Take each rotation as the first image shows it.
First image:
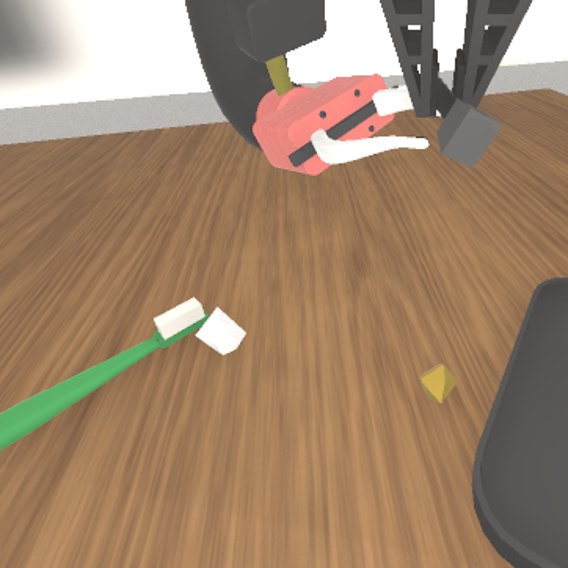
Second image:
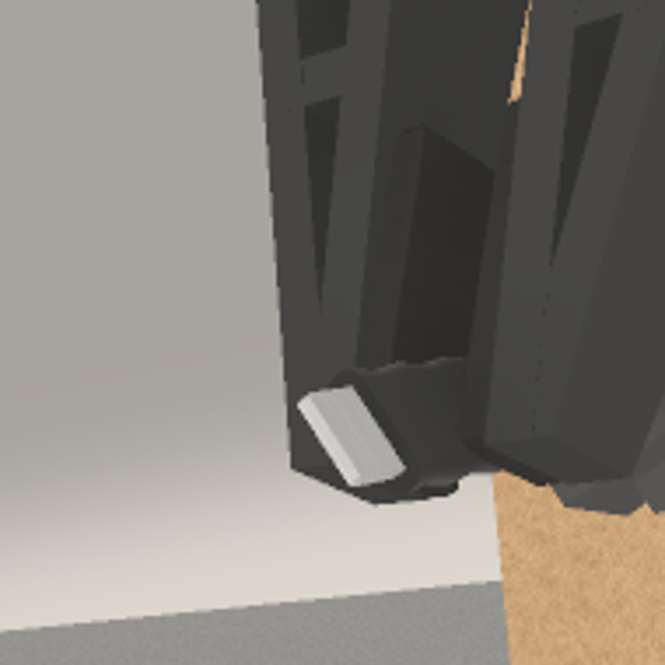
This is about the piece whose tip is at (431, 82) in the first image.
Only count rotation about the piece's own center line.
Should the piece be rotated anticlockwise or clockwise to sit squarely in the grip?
anticlockwise
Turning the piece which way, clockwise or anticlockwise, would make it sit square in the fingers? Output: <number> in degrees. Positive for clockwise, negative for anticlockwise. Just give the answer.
-30
